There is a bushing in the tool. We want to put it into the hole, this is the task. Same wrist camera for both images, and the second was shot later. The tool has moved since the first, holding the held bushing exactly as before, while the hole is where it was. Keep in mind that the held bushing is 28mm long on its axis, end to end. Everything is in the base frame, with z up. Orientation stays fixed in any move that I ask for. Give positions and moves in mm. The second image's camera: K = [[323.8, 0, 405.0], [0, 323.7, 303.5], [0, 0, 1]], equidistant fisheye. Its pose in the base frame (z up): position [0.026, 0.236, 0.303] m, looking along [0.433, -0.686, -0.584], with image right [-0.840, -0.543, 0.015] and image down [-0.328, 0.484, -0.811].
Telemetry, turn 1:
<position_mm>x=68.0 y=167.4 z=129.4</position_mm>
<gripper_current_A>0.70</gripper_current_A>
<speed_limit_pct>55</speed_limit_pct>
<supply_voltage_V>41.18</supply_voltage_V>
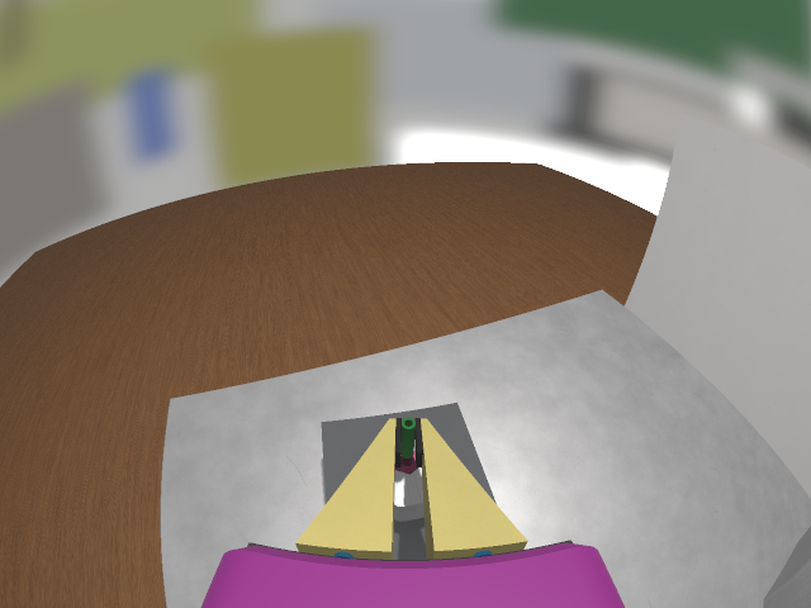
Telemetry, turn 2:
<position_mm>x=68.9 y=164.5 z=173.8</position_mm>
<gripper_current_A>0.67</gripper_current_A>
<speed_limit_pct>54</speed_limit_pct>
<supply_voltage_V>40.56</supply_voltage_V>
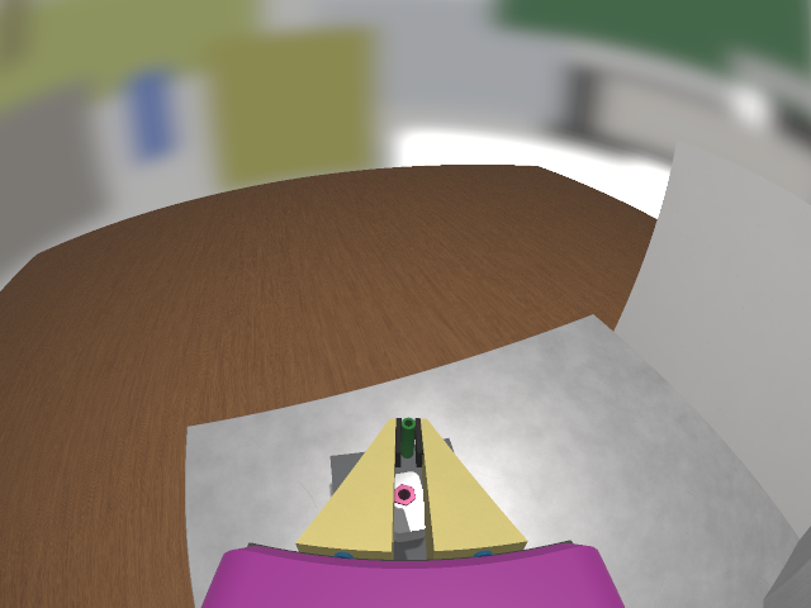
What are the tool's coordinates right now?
x=68.9 y=164.5 z=173.8
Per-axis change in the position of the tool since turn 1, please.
x=0.9 y=-2.9 z=44.4
